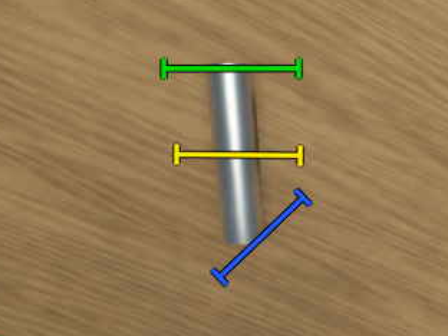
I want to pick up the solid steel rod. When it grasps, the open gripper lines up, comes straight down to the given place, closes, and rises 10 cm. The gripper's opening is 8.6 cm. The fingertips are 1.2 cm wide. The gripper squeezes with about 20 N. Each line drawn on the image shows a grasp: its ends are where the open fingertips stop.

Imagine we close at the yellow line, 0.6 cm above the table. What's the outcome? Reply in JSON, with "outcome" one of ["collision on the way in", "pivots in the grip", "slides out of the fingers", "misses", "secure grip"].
{"outcome": "secure grip"}
